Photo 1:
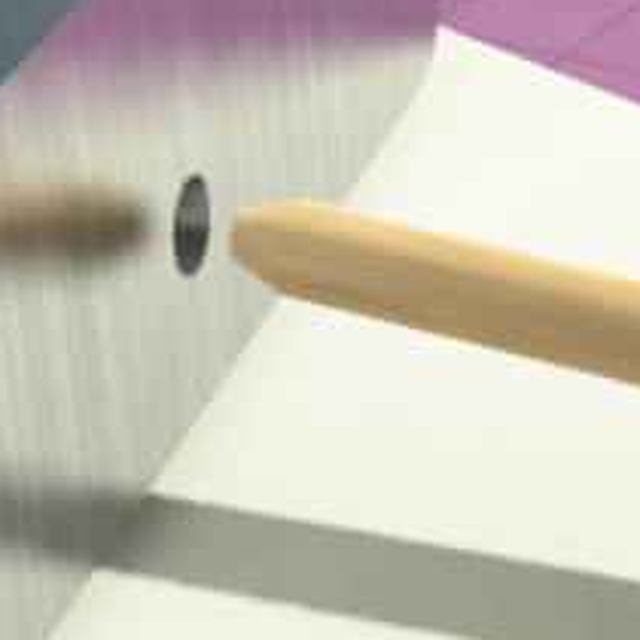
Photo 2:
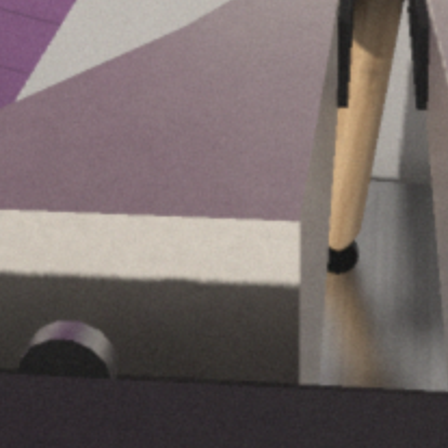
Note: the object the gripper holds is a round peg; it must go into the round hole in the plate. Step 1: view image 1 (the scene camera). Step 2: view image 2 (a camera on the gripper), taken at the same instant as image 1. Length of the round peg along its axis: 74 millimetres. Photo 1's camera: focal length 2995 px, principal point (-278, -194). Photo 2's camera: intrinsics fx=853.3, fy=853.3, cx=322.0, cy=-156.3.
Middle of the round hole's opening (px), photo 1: (192, 226)
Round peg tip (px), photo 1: (241, 234)
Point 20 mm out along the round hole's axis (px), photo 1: (449, 253)
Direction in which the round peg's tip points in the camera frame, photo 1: [-0.82, -0.14, 0.56]
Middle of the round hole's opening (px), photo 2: (337, 252)
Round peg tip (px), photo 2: (337, 239)
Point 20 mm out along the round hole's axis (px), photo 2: (336, 186)
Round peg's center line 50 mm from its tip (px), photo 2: (373, 30)
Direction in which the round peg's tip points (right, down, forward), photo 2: [-0.10, 0.86, 0.50]
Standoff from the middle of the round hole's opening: 3.9 mm
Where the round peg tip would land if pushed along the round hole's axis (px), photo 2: (338, 251)
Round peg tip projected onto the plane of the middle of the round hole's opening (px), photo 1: (192, 229)

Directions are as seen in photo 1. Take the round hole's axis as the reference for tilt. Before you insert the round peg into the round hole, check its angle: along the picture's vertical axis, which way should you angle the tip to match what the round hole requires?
Down

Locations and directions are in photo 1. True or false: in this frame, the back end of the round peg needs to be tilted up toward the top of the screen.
True

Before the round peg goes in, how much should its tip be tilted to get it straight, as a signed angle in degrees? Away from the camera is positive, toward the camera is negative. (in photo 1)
-3.5°

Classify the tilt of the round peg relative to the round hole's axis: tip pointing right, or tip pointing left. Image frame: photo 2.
Left

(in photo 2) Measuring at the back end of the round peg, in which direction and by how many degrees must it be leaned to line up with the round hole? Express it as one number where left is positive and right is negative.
+7.0°
